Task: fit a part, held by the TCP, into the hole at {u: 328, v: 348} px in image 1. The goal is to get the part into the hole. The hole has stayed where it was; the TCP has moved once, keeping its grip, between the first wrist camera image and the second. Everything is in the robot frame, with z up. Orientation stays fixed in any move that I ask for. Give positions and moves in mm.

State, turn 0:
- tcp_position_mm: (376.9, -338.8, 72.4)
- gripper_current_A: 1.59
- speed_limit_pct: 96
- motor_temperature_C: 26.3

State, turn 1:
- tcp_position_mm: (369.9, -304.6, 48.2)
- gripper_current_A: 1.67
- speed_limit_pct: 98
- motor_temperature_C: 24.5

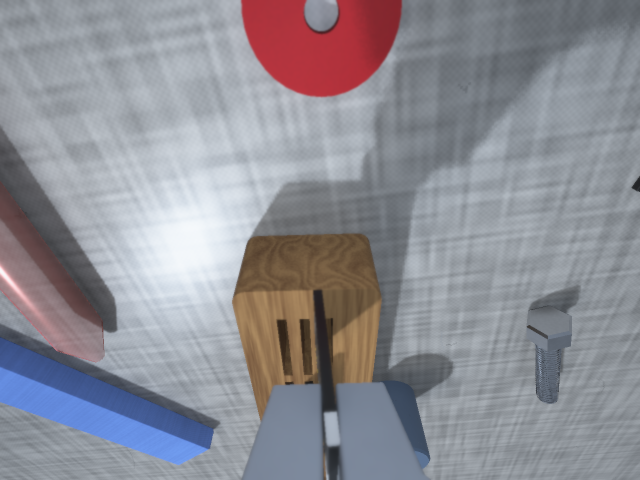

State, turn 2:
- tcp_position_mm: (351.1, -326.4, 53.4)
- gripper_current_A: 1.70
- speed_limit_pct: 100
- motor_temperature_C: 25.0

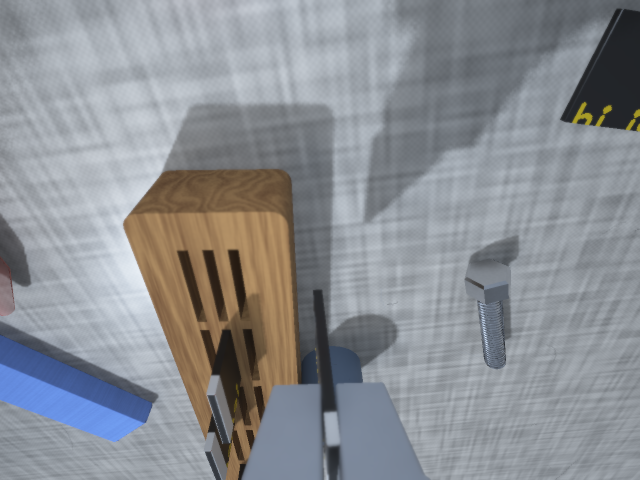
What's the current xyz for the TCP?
(351.1, -326.4, 53.4)
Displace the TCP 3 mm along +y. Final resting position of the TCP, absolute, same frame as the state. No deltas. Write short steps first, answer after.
Now at (351.1, -326.4, 53.4)
Move by (0.0, 3.0, 0.0)
x: 351.1 + 0.0 = 351.1
y: -326.4 + 3.0 = -323.4
z: 53.4 + 0.0 = 53.4
Answer: (351.1, -323.4, 53.4)
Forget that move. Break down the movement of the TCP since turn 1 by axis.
(-18.8, -21.8, 5.2)
